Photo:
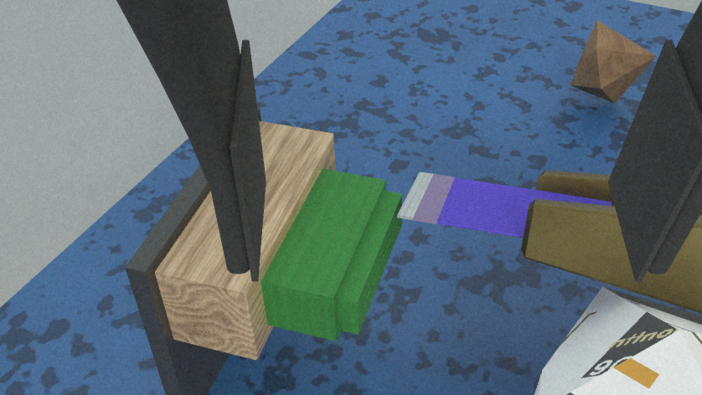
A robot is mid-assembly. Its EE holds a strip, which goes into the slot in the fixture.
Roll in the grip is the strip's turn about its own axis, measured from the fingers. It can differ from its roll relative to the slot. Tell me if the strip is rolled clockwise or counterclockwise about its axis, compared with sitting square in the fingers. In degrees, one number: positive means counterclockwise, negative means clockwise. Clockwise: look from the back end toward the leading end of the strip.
9

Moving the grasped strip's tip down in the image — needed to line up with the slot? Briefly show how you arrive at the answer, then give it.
Leading end at (408, 193), slot at (381, 260)
Gap along the axis ≈ 1.7 mm
Pushed straight in, it lands at (402, 192)
Its miss has a component of 71.2 px up in the image
Scale that way ≈ 3.85 px/mm
Offset = 71.2 / 3.85 = 18.5 mm
So: Yes

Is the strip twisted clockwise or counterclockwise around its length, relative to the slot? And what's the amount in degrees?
Clockwise, 17°

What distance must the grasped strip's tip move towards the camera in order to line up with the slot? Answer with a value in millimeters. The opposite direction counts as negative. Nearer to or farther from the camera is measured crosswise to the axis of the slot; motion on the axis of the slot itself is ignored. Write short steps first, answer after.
Leading end at (408, 193), slot at (381, 260)
Gap along the axis ≈ 1.7 mm
Pushed straight in, it lands at (402, 192)
Its miss has a component of 7.9 px farther from the camera
Scale that way ≈ 0.75 px/mm
Offset = 7.9 / 0.75 = 10.5 mm
So: 10.5

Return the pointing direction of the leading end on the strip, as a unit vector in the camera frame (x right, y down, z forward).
[-0.96, -0.16, 0.23]

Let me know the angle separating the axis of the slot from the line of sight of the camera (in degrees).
78°
